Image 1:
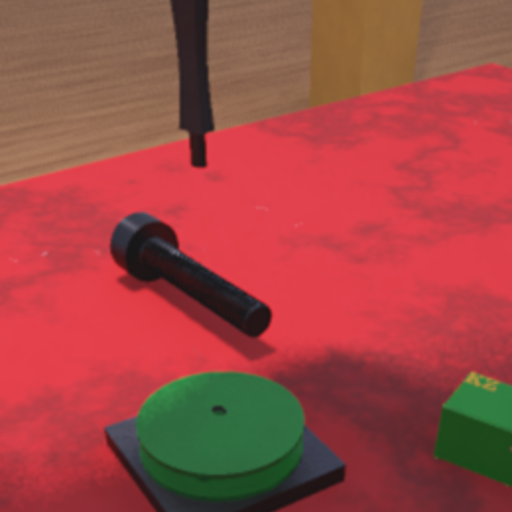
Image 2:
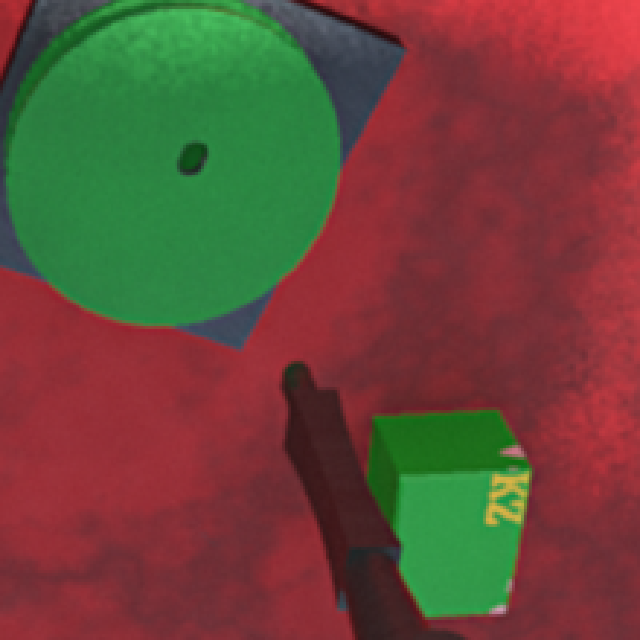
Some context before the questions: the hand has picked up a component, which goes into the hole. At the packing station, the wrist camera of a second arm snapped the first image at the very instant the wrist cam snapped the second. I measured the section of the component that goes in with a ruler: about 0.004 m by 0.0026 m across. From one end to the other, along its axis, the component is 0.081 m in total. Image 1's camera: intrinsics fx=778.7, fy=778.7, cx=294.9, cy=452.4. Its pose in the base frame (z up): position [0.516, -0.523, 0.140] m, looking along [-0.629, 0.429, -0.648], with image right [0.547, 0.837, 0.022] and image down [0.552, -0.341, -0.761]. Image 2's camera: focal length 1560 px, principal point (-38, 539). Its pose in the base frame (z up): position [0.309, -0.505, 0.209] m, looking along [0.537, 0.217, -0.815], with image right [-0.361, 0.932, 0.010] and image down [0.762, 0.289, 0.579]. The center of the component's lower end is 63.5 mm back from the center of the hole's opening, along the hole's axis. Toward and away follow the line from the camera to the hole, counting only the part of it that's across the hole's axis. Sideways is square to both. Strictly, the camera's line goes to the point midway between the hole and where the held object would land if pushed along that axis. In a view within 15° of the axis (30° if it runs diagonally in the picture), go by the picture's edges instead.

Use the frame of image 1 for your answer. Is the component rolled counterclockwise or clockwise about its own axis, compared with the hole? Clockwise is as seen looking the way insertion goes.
Counterclockwise
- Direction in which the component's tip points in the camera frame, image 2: [-0.01, -0.58, 0.82]
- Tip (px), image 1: (199, 165)
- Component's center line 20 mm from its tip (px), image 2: (338, 494)
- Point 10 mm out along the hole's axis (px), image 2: (203, 189)
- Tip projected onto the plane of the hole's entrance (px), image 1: (212, 403)
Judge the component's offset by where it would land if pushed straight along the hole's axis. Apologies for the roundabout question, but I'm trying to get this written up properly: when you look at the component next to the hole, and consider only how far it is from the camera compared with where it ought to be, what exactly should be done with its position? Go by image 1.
Move it closer to the camera
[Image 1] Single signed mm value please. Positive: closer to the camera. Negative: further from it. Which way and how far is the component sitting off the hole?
-3.1
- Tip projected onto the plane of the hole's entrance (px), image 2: (204, 134)
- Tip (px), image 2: (295, 377)
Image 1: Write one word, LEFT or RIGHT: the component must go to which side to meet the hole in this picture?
RIGHT
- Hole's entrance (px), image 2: (192, 158)
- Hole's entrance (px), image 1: (219, 410)
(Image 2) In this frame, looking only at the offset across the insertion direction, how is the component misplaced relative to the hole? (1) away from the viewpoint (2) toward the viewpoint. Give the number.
2
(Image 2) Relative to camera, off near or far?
Near
